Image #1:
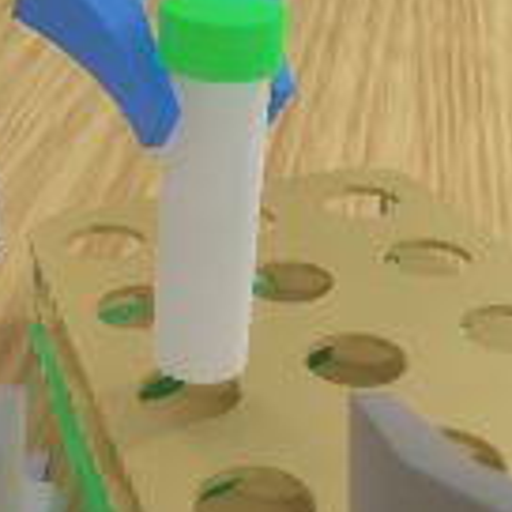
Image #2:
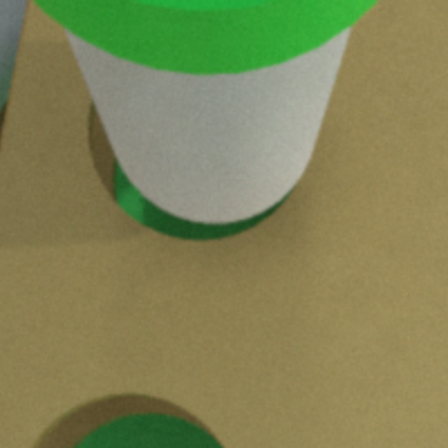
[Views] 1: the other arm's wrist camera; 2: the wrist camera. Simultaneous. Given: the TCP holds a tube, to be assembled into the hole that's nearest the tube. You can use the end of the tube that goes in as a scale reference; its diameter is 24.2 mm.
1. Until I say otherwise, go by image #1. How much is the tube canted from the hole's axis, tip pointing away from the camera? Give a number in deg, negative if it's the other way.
3
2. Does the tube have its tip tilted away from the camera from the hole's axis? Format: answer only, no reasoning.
yes
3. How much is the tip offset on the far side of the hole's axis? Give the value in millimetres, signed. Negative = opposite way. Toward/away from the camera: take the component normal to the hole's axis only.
0
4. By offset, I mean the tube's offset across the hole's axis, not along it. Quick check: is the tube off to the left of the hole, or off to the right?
It's off to the right.
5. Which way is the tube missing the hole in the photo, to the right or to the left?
It's missing it to the right.
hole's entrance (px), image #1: x=189, y=390
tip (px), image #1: x=198, y=358
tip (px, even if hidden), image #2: x=213, y=119
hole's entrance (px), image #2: x=199, y=130
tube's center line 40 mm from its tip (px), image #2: x=209, y=22
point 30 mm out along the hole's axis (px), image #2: x=179, y=44
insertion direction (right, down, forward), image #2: [-0.04, 0.01, 1.00]
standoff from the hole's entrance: 10 mm
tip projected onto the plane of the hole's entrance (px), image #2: x=217, y=143
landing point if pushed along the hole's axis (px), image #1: x=199, y=391
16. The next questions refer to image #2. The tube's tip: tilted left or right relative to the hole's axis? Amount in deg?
left, 2°
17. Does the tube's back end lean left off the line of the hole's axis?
no
